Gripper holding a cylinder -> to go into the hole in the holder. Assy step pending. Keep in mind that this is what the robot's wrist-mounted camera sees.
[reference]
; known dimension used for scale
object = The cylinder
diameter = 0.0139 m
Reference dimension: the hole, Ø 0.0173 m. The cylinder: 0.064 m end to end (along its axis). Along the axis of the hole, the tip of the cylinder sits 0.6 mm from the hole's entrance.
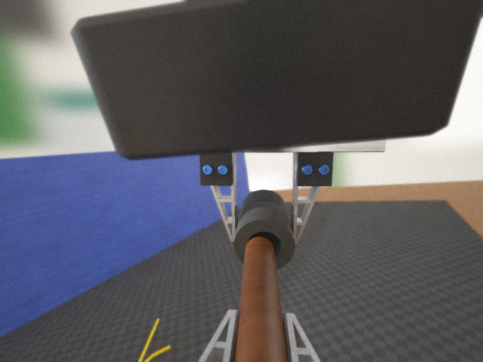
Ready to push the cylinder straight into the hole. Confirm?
Not yet. Swing the cylinder's rear end 3° to the far side, pivoting on its tip. Move the cylinder 2.2 mm right. Then guide it straight in.
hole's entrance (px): (264, 246)
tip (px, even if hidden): (259, 247)
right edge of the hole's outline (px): (281, 247)
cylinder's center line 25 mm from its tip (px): (259, 283)
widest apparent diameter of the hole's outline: 35 px
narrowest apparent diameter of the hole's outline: 29 px
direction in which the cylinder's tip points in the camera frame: [0.07, -0.27, 0.96]
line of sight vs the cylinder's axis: 32°
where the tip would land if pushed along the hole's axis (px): (259, 246)
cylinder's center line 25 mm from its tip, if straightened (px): (258, 285)
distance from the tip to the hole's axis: 2.2 mm
